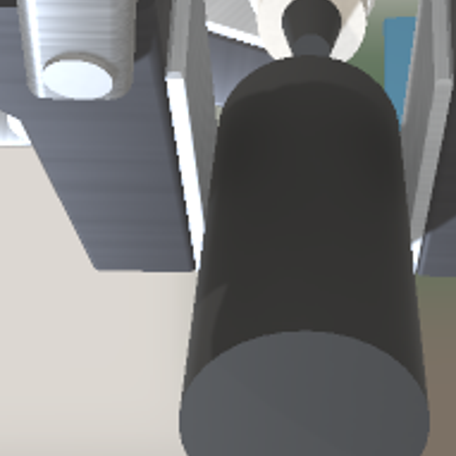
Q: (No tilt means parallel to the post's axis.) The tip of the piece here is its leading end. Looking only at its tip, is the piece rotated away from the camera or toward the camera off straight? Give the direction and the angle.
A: Toward the camera, 4°

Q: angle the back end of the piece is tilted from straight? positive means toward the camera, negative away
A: -4°

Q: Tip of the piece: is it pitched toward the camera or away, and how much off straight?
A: Toward, 4°

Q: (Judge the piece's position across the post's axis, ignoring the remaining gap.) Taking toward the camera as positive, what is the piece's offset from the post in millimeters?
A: -2.2 mm

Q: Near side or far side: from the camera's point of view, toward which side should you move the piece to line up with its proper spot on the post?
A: Near side
